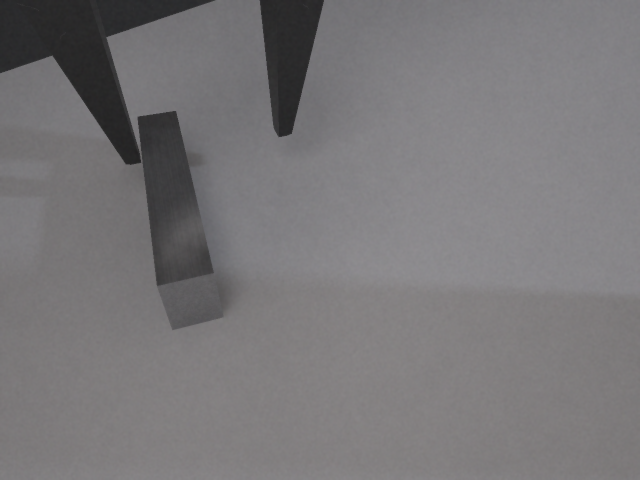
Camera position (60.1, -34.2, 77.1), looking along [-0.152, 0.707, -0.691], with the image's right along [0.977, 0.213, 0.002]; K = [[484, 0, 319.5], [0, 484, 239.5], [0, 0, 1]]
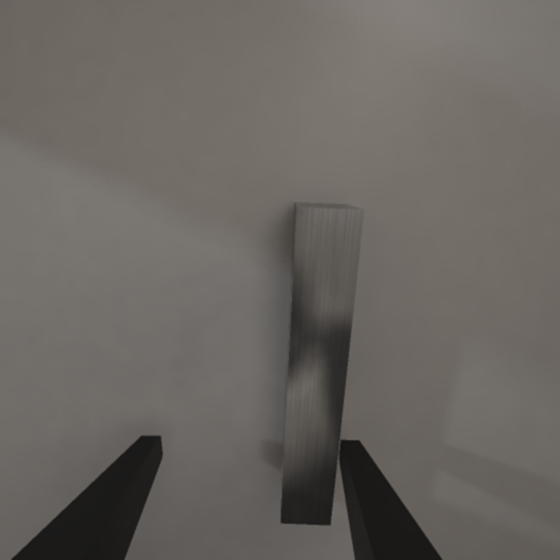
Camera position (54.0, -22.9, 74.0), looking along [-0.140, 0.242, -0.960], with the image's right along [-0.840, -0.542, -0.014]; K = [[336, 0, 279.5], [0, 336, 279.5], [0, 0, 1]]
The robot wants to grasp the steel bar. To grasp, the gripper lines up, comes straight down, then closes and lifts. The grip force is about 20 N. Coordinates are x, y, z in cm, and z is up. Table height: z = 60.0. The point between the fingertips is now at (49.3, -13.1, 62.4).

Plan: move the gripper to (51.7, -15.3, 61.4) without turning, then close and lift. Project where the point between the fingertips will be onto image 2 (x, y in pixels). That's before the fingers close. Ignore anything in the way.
(232, 368)

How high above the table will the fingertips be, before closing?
1.4 cm

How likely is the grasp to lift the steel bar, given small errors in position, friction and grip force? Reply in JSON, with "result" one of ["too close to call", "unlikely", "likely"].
{"result": "unlikely"}
